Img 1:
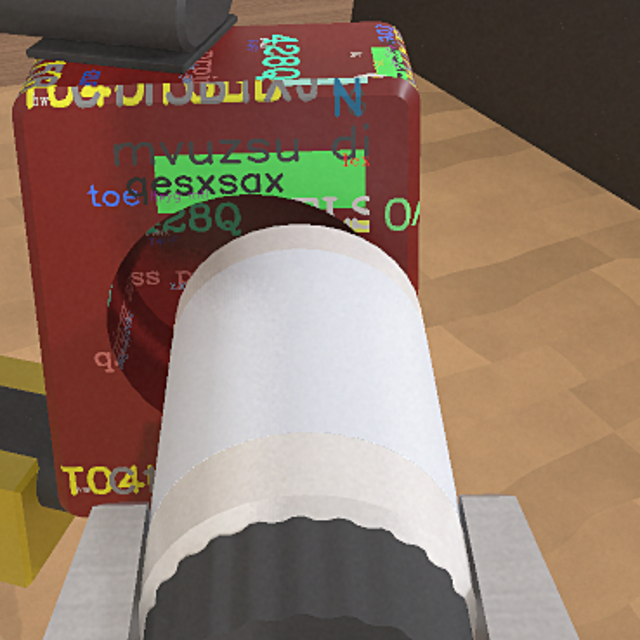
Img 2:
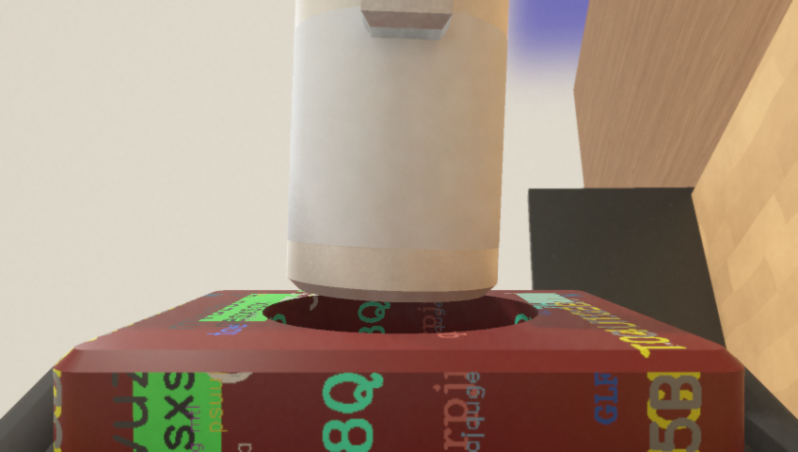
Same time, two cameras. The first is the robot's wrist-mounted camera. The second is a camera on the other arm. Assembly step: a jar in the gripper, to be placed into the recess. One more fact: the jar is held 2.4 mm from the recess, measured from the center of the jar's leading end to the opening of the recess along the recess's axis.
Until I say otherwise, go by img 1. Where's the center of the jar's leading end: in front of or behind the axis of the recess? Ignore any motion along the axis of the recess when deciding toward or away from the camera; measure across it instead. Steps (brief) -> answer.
Img 1: leading end at (298, 321), recess at (252, 322)
Img 2: leading end at (391, 288), recess at (400, 307)
Let g be the gap along the axis, d the offset away from img 1's camera, and s the offset to the right in img 1
s ≈ 7.4 mm
In img 1 it looks -0.3 mm out along the axis: 0.58 g + 0.82 d - 0.03 s = -0.3
In img 2 it looks 3.5 mm out along the axis: 0.99 g + 0.15 s = 3.5
Solving: g = 2.4 mm, d = -1.8 mm
Final answer: in front
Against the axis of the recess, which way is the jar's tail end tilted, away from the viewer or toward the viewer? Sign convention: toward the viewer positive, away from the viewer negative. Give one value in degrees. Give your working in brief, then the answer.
Leading end at (298, 321)
50 mm back along its center line: (306, 589)
If it were straight, that would be at (308, 577)
The difference has a component of 12.5 px away from the viewer
At about 6.53 px/mm, that's 12.5 / 6.53 = 1.9 mm
Its tail end leans asin(1.9 / 50) = 2° that way, so its leading end points toward the viewer
Final answer: -2
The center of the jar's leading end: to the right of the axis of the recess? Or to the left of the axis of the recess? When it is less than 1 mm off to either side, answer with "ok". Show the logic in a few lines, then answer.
Leading end at (298, 321), recess at (252, 322)
Gap along the axis ≈ 2.4 mm
Pushed straight in, it lands at (298, 312)
Its miss has a component of 46.2 px to the right
Scale that way ≈ 6.23 px/mm
Offset = 46.2 / 6.23 = 7.4 mm
Final answer: right
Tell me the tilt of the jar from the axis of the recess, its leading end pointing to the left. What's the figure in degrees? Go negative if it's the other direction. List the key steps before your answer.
Leading end at (298, 321)
50 mm back along its center line: (306, 589)
If it were straight, that would be at (308, 577)
The difference has a component of 2.3 px to the left
At about 8.51 px/mm, that's 2.3 / 8.51 = 0.3 mm
Its tail end leans asin(0.3 / 50) = 0° that way
Final answer: 0
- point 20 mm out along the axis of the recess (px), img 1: (250, 405)
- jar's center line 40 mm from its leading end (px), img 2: (399, 72)
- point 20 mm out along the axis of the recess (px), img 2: (400, 191)
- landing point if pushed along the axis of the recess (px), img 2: (391, 301)
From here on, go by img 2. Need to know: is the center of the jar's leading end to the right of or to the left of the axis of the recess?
left
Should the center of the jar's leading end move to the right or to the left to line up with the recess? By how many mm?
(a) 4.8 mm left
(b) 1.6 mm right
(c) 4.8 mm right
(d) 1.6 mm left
b
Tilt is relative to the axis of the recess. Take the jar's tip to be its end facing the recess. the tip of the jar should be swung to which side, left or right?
right
